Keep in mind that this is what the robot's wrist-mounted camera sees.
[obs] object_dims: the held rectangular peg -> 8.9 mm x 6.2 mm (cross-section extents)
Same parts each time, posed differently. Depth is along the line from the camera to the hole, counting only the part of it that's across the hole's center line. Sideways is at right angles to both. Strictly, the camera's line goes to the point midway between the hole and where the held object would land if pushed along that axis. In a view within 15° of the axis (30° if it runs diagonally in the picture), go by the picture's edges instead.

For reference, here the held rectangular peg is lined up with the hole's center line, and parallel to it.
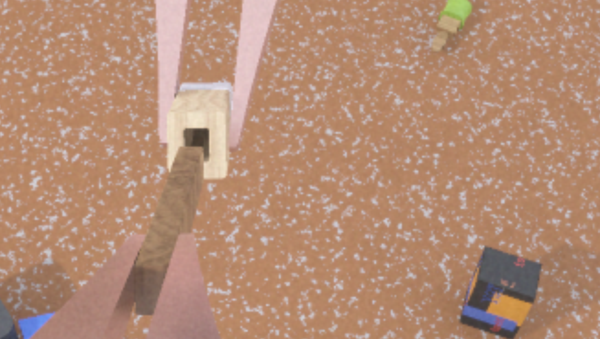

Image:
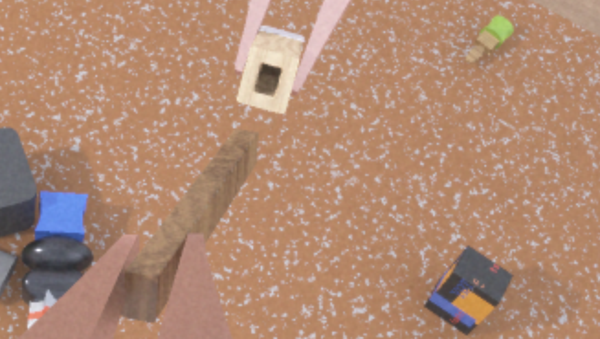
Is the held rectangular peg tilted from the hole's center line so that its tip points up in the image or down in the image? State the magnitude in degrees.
Up, 3°
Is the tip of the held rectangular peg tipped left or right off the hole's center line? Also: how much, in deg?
Right, 8°
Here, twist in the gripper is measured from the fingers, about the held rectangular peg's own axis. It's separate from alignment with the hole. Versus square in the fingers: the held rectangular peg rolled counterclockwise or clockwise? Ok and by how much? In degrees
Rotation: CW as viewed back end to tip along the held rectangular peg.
Clockwise, 6°
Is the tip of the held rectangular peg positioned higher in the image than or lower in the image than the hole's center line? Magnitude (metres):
Lower, 0.0033 m
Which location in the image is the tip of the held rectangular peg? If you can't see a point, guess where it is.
(245, 147)
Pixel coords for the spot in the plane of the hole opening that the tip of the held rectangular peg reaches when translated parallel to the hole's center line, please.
(264, 90)
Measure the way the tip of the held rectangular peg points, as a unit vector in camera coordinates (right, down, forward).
[0.20, -0.24, 0.95]

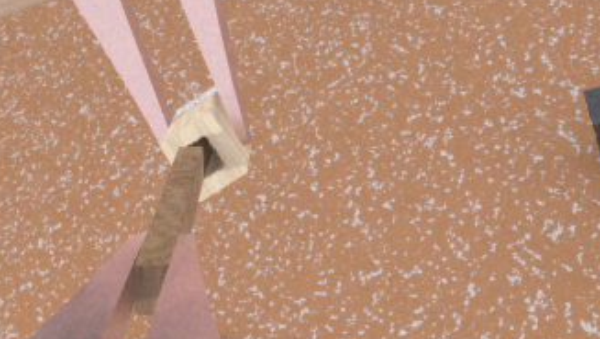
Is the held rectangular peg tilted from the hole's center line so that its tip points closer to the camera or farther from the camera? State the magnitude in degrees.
0°
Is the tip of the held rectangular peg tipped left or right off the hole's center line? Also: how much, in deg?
0°
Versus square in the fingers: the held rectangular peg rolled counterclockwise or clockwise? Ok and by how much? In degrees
0°
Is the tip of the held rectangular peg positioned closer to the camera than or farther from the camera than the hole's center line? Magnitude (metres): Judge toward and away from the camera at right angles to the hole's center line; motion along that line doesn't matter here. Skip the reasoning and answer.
Farther, 0.0013 m
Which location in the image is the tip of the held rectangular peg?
(191, 164)
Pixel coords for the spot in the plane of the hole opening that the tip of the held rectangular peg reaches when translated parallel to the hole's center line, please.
(192, 159)
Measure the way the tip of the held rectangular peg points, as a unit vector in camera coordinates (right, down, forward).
[0.00, -0.16, 0.99]

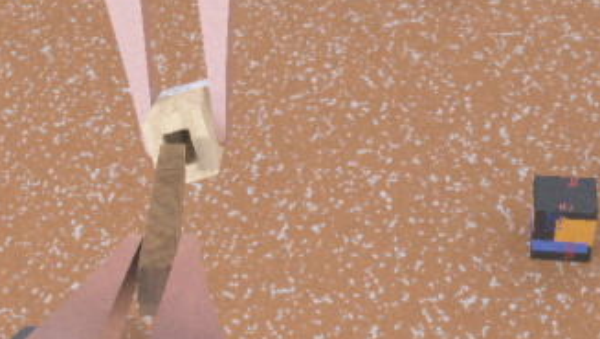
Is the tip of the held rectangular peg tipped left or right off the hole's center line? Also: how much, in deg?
Left, 4°
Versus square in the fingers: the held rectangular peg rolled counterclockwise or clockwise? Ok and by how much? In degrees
0°
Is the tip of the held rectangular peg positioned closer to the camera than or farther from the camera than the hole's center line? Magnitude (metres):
Farther, 0.0016 m
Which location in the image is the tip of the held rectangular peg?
(173, 161)
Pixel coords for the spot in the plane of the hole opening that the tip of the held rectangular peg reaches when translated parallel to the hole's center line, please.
(175, 153)
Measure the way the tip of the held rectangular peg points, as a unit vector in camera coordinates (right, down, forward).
[-0.07, -0.18, 0.98]

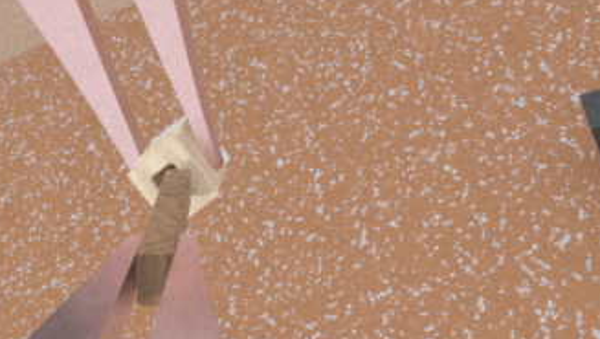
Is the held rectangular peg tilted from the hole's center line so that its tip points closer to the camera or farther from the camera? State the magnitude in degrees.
Farther, 5°
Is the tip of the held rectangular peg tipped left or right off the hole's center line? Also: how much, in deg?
Left, 2°
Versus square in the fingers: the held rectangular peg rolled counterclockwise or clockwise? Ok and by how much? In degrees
0°
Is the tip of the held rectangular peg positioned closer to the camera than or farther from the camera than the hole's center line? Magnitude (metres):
Closer, 0.0011 m
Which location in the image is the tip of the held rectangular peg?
(178, 187)
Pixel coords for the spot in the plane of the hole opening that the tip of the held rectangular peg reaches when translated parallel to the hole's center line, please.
(179, 183)
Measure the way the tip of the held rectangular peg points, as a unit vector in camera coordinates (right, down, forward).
[-0.05, -0.06, 1.00]

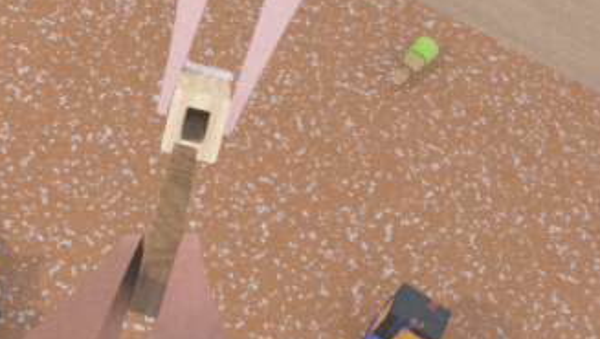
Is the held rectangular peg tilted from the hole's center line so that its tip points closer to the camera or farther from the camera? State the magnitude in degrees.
0°
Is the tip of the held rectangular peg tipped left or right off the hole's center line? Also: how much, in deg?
0°
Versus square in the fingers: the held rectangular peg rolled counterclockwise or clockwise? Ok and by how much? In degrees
Clockwise, 18°
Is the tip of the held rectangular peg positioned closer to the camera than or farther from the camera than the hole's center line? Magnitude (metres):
Farther, 0.0033 m
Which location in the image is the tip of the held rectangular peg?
(181, 161)
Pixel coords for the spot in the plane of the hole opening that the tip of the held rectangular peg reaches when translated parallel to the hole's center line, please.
(187, 136)
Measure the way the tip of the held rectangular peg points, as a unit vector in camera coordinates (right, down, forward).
[-0.04, -0.17, 0.98]

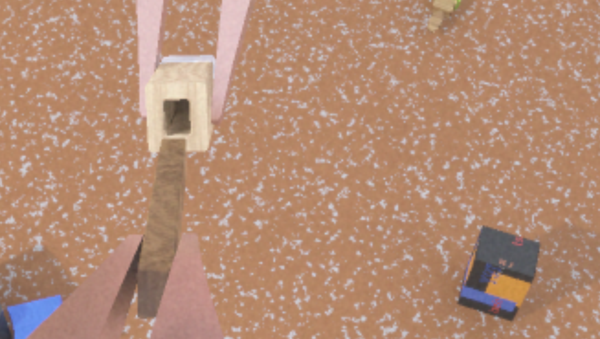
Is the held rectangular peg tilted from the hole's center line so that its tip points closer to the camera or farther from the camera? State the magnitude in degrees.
0°
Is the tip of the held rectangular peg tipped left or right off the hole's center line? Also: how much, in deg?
Left, 4°
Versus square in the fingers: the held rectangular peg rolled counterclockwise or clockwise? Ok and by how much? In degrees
Clockwise, 1°
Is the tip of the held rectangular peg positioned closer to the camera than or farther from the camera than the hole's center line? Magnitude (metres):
Farther, 0.0067 m
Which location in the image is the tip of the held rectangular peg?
(173, 155)
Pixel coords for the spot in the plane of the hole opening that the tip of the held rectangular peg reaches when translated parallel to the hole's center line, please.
(177, 145)
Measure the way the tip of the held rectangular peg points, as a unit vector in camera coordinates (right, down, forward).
[-0.07, -0.20, 0.98]

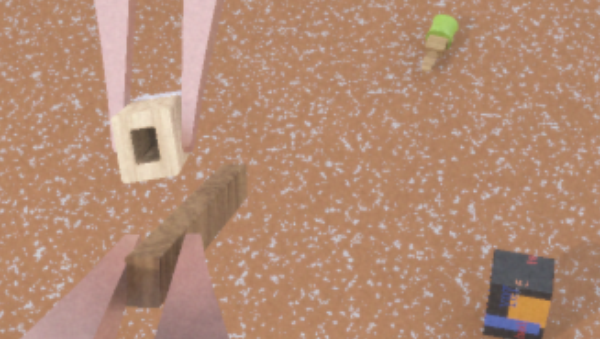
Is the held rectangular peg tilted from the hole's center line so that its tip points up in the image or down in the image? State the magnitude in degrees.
Up, 1°
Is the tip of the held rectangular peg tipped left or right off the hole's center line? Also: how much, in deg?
Right, 8°
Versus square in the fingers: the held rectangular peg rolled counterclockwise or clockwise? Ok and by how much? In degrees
0°
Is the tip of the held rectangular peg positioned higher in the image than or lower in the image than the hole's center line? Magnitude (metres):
Lower, 0.0062 m
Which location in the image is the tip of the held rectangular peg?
(234, 181)
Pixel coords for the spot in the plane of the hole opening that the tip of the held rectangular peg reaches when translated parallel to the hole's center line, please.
(237, 169)
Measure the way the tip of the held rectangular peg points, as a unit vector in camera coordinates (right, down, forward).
[0.16, -0.09, 0.98]
